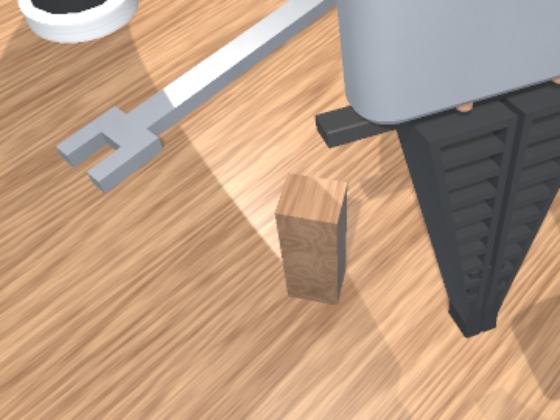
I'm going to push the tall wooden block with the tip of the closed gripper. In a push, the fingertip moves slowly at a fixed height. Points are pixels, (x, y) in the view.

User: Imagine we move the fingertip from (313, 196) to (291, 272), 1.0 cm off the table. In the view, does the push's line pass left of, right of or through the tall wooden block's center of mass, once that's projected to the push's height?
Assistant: Left of it

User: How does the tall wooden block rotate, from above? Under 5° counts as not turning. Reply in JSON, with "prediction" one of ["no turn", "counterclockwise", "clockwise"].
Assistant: {"prediction": "counterclockwise"}
